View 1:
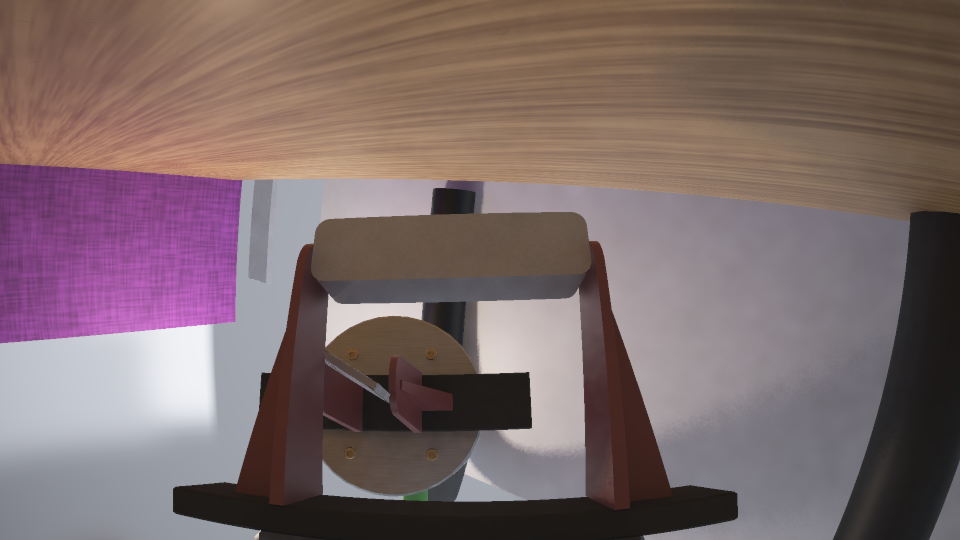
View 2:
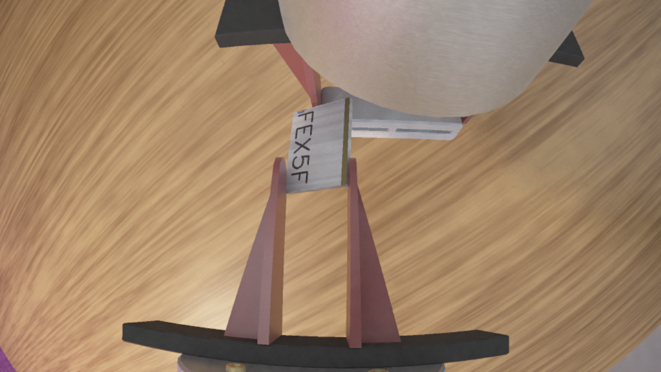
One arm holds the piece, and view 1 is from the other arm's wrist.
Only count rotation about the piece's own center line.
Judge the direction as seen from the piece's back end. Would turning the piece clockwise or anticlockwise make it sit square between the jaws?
Clockwise
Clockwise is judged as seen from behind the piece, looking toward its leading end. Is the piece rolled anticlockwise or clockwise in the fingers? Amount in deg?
Anticlockwise, 30°
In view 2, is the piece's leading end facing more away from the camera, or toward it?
Away
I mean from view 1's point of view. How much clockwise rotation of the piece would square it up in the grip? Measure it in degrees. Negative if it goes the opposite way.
-30
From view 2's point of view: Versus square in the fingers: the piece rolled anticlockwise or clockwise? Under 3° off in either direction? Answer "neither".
Anticlockwise
